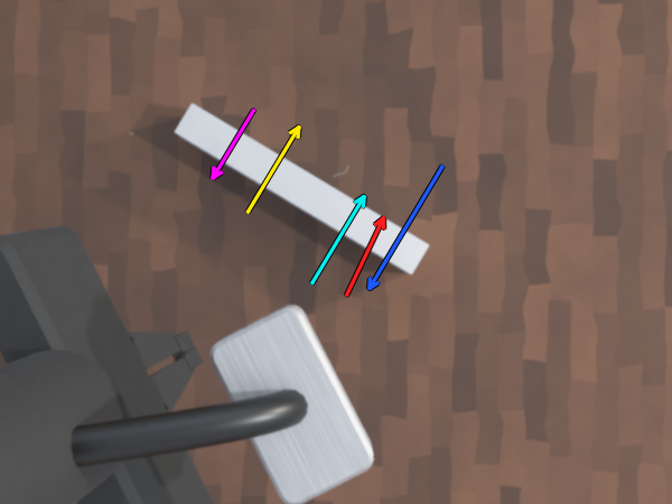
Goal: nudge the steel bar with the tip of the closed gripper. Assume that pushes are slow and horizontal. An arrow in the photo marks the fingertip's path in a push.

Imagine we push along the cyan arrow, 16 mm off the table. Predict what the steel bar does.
It slides, and turns counterclockwise by about 20° (seen from above).
